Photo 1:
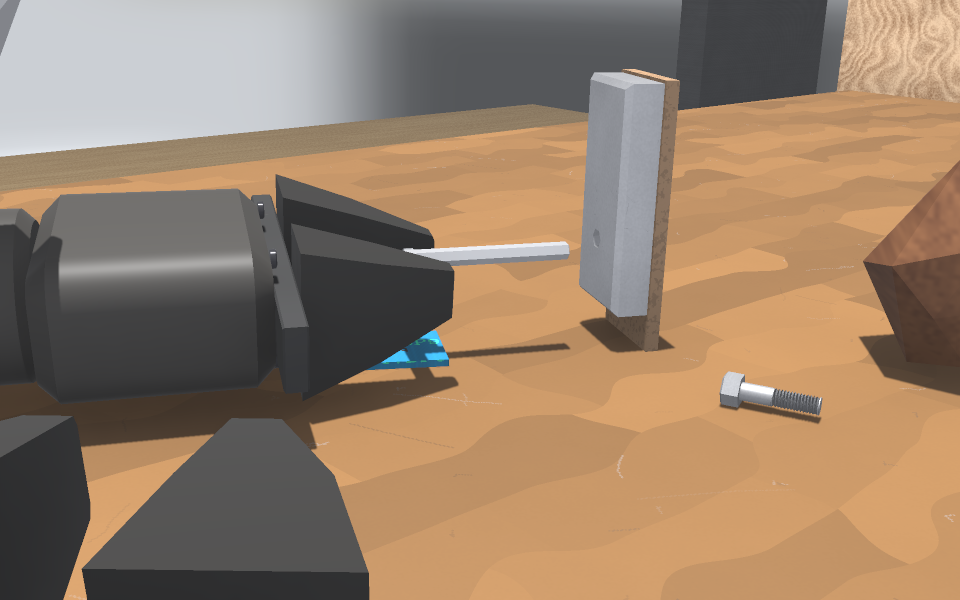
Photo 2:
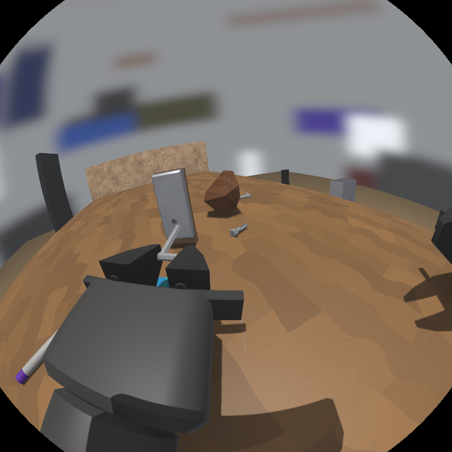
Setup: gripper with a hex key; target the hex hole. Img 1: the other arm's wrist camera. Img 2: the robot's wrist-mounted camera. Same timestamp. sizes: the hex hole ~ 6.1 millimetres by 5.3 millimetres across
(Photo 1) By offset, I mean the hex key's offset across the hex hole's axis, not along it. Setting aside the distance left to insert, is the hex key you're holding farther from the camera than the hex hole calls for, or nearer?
Nearer
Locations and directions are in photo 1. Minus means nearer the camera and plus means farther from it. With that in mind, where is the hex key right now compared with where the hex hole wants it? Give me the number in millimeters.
-7 mm
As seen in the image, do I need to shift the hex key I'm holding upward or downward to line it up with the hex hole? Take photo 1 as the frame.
upward
